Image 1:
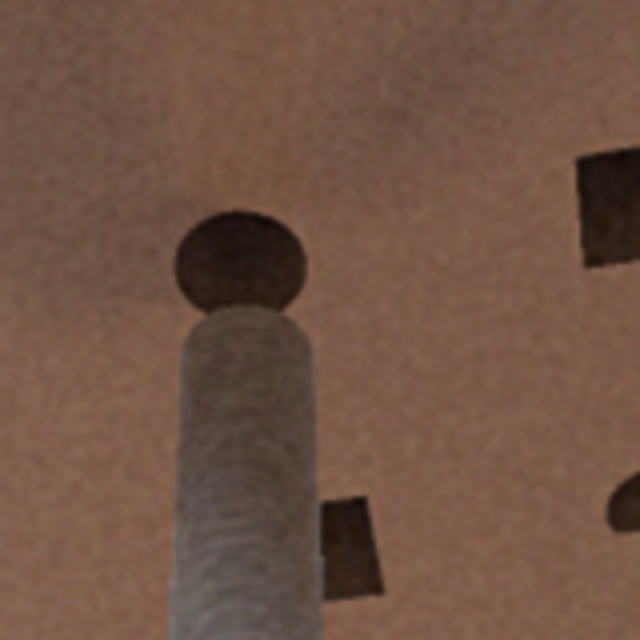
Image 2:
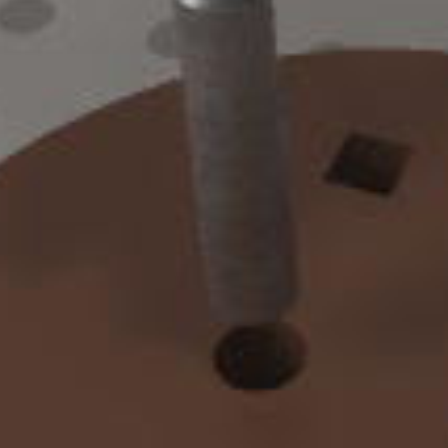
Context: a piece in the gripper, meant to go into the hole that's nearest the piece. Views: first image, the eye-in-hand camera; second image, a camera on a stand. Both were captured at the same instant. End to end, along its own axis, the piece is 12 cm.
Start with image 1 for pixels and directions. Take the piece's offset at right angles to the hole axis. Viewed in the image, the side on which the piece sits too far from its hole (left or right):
Right
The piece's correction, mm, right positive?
-0.6 mm
